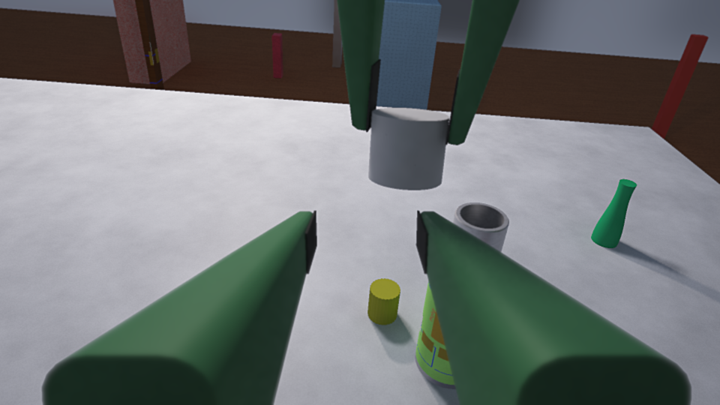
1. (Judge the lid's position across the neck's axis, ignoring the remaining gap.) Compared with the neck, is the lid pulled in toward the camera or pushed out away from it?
Pulled in
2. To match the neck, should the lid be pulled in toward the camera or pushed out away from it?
Pushed out
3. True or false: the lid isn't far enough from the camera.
True
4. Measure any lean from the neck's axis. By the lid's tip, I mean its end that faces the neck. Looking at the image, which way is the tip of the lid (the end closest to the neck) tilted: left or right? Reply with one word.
right
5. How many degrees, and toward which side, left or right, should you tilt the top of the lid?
3.3 degrees, right
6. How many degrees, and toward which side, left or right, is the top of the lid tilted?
3.3 degrees, left
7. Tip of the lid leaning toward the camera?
Yes
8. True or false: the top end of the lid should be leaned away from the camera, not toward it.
False
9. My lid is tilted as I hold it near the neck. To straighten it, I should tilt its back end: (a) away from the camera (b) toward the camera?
b
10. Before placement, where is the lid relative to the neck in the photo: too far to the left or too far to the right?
It's too far to the left.
